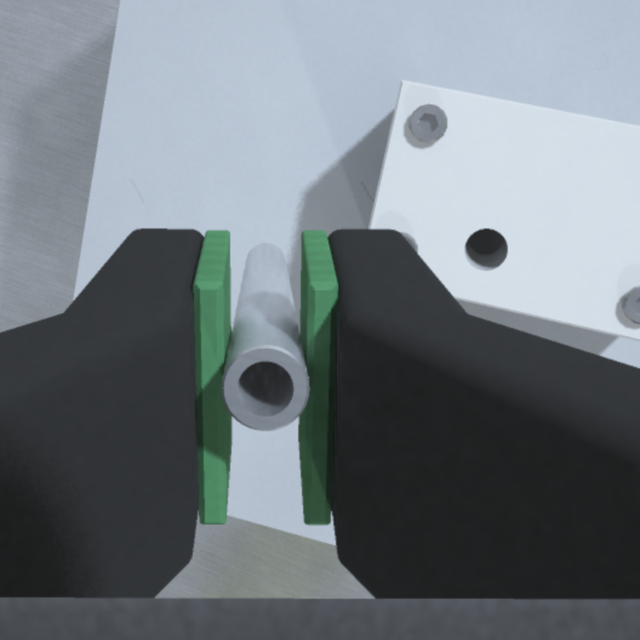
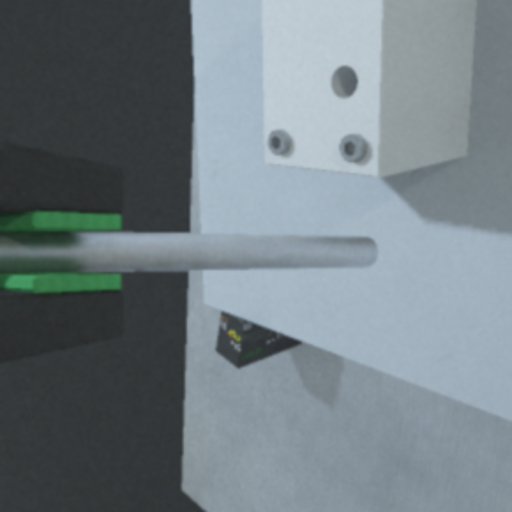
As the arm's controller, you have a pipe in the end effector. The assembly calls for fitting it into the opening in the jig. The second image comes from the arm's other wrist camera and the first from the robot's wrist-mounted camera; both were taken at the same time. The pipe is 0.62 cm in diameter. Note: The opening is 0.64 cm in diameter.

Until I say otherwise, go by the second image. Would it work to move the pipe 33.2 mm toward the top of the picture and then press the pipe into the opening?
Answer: No. Swing the pipe's tail end 12° toward the bottom of the picture, pivoting on its tip. Then make that move, and slide it straight in.
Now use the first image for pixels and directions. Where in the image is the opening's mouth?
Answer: (486, 249)
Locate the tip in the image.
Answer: (265, 262)
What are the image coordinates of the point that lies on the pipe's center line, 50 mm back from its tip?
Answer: (265, 313)
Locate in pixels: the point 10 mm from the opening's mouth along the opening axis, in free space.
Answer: (486, 256)
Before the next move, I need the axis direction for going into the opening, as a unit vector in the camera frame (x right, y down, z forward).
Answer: [0.21, -0.17, 0.96]
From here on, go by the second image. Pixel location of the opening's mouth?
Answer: (344, 82)
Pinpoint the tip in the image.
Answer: (364, 252)
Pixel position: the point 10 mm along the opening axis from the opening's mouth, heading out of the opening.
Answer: (308, 87)
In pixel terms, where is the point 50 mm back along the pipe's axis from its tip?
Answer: (151, 252)
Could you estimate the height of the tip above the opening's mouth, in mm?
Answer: 4.3 mm
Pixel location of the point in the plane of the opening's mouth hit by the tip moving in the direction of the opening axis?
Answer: (379, 247)
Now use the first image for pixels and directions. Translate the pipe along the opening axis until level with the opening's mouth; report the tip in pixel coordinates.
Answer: (271, 259)
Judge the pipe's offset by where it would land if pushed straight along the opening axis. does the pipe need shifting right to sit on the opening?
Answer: yes
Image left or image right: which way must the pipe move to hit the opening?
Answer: Image right
